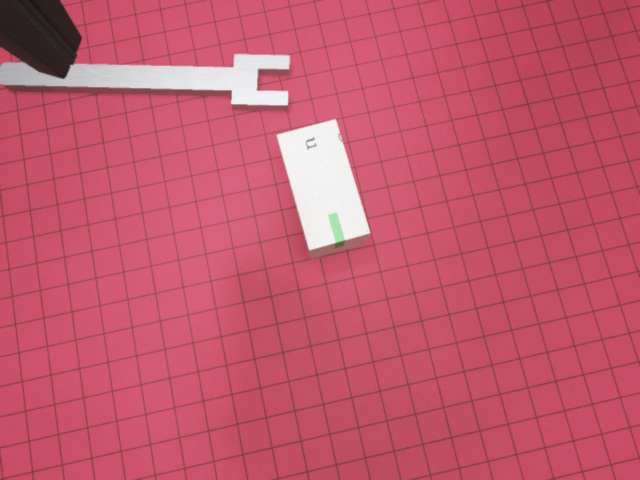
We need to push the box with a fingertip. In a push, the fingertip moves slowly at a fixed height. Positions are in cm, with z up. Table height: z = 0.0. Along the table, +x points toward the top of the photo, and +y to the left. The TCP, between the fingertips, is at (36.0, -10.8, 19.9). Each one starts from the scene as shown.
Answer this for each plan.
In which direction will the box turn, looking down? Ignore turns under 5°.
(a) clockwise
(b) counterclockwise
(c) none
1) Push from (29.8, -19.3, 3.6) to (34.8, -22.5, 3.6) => b
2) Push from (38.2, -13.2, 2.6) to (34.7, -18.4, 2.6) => b
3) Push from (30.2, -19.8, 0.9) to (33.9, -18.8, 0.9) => a
